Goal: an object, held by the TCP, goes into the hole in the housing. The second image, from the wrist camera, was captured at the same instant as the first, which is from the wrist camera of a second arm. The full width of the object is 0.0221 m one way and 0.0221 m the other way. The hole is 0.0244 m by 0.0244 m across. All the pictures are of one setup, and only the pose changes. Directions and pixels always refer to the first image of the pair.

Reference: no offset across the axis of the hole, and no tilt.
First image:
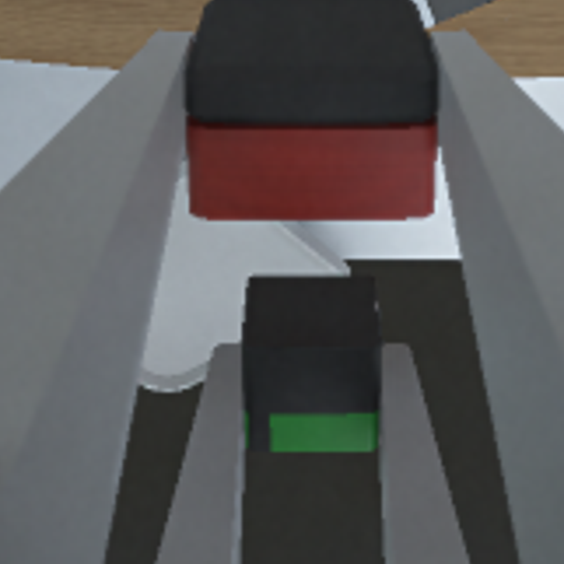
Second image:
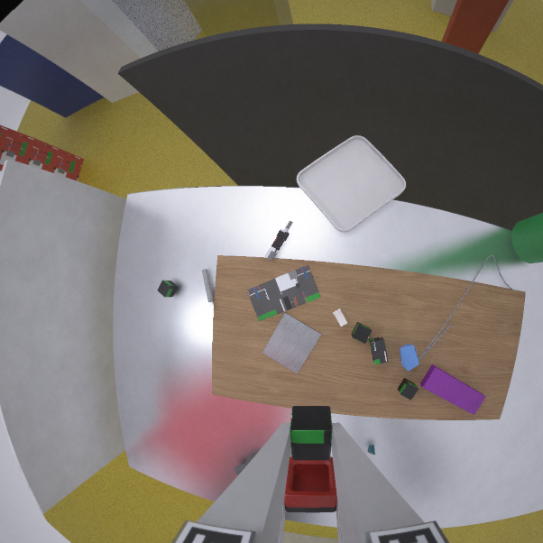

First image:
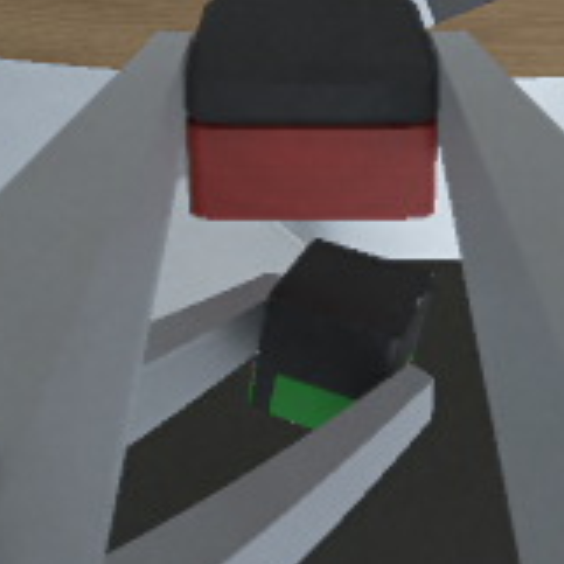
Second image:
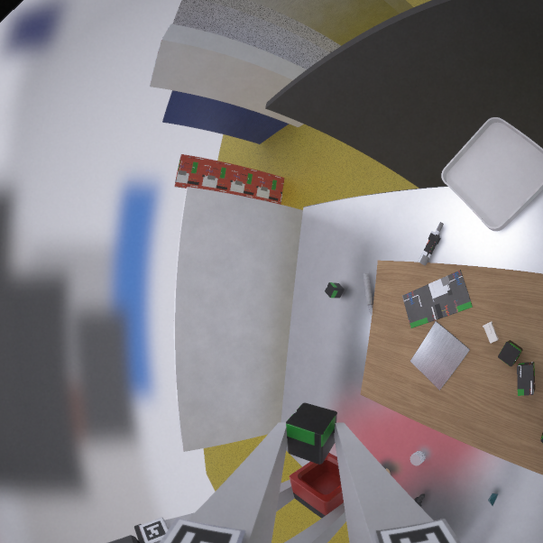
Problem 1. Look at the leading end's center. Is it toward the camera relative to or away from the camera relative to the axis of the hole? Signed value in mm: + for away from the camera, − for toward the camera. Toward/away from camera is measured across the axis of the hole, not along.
-2.1
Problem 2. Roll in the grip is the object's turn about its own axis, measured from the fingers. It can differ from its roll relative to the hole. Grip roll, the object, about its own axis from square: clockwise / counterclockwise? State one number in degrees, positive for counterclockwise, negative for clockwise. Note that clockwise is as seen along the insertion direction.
-26
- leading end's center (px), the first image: [354, 285]
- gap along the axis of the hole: 21.5 mm

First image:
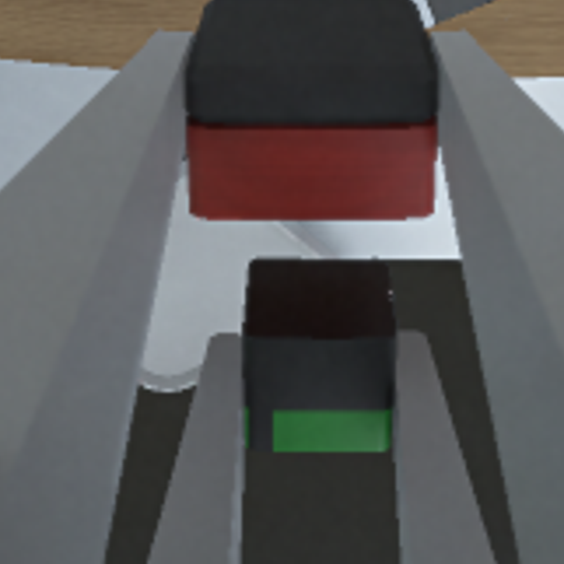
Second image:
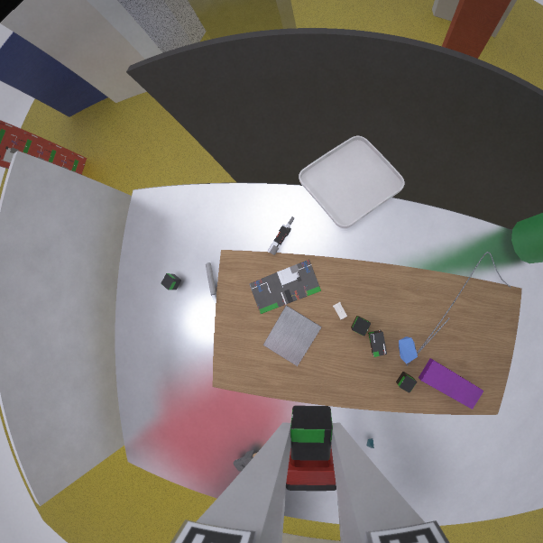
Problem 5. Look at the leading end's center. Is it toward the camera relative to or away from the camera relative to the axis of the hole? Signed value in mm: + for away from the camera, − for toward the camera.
-12.3
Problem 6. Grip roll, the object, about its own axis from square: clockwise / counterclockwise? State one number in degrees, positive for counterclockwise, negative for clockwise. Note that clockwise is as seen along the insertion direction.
0
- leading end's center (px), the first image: [319, 296]
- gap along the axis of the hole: 16.7 mm
